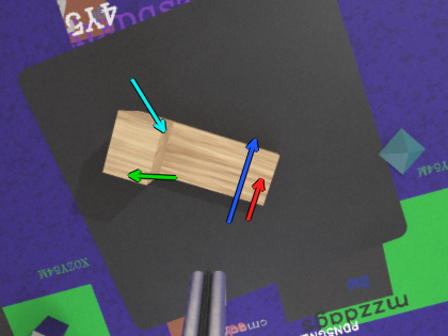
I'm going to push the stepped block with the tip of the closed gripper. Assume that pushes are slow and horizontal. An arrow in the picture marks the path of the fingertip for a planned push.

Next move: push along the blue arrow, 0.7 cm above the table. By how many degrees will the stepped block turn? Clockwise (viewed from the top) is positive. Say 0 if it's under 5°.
-37
